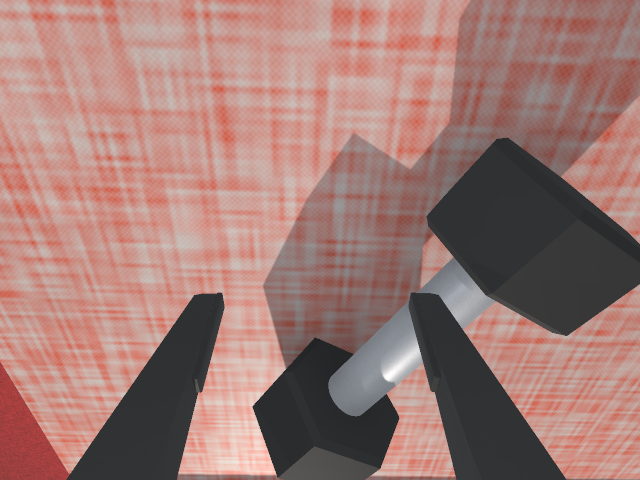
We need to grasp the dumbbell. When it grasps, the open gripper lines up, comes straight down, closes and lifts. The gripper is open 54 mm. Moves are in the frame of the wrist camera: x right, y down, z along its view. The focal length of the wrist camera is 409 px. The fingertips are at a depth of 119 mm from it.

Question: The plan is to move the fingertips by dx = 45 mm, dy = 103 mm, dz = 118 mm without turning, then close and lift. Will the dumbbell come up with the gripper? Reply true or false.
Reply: false
